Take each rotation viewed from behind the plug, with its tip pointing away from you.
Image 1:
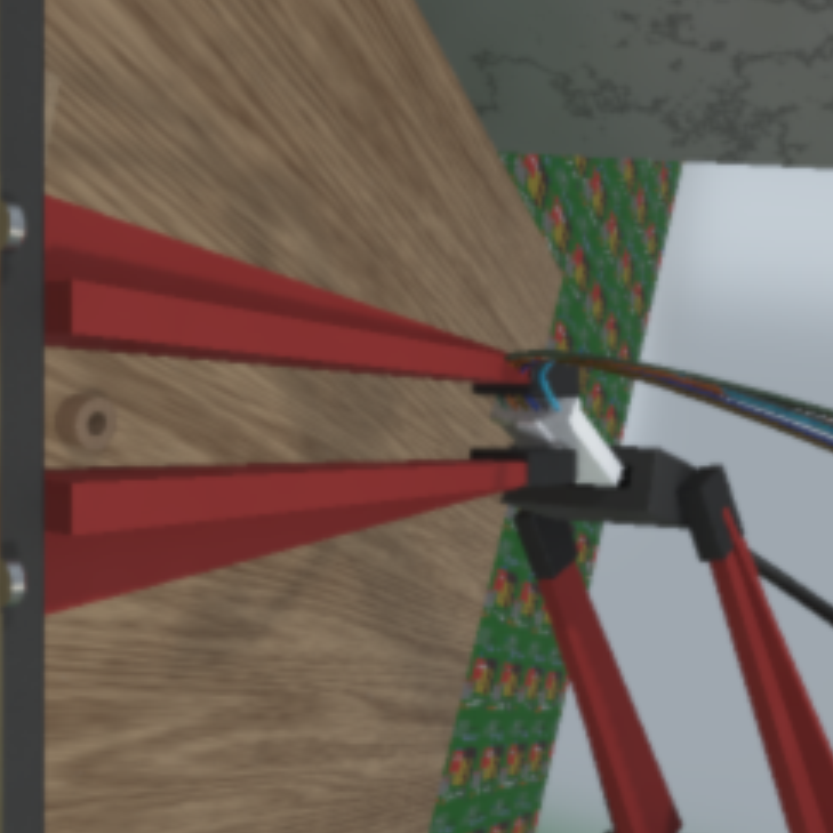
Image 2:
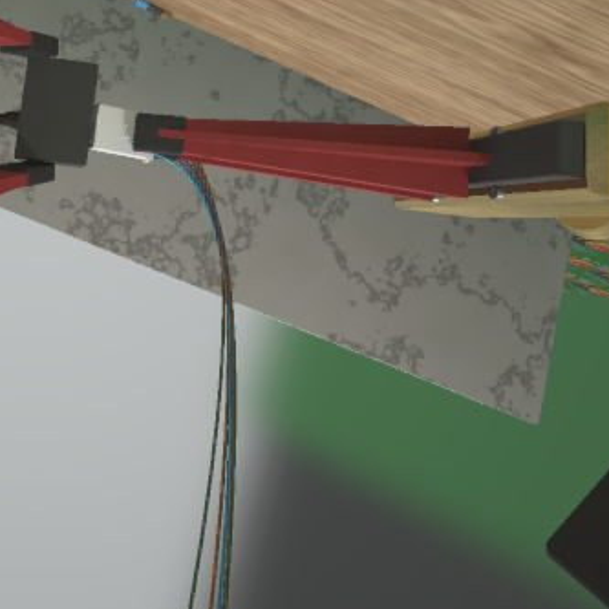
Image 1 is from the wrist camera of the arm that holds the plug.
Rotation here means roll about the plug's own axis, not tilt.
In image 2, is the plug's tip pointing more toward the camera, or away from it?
toward
